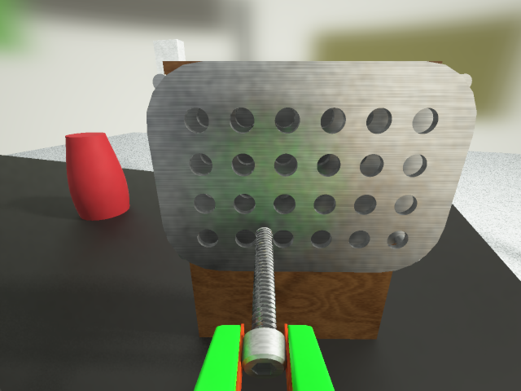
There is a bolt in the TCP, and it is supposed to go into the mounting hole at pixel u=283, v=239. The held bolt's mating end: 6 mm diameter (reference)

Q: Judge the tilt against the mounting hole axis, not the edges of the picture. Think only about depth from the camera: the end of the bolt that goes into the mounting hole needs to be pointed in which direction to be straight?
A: Away from the camera
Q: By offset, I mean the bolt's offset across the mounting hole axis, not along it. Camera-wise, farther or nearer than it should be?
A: Nearer
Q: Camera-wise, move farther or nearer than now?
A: Farther
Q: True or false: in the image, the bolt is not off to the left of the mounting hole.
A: False
